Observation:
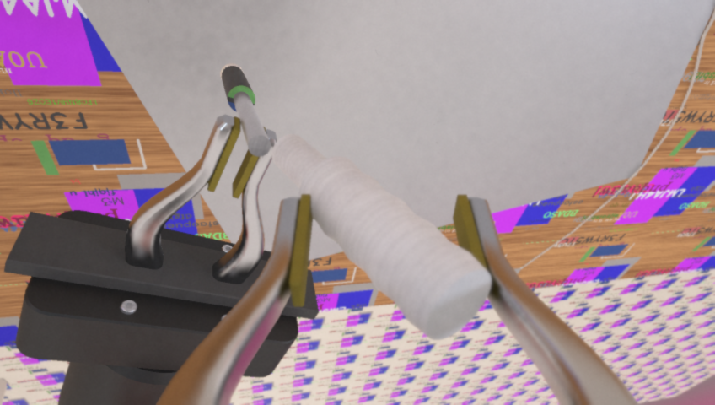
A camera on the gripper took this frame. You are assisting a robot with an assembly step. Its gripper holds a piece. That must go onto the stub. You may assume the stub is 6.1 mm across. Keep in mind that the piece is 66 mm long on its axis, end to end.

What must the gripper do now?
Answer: Swing the piece's rear end 13° to the left and 13° toward the viewer, pivoting on its leading end. Move the piece 6.6 mm to the left and 4.0 mm toward the viewer. Then guide it straight on.

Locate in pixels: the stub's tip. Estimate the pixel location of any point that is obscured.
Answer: [259, 145]

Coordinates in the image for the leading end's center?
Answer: [288, 151]

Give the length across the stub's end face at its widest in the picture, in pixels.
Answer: 23 px

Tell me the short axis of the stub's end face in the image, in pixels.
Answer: 21 px

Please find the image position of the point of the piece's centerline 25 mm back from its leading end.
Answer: [336, 194]

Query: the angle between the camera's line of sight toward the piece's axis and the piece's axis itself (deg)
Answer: 37°

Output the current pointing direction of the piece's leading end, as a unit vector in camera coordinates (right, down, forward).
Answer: [-0.56, -0.49, 0.67]

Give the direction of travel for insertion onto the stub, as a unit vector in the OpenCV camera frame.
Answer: [-0.30, -0.42, 0.85]

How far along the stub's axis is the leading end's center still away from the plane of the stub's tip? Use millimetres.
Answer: 1.9 mm

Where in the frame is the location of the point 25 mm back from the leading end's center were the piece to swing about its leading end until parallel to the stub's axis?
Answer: [307, 186]

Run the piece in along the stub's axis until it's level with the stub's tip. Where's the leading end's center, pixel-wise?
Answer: [287, 148]
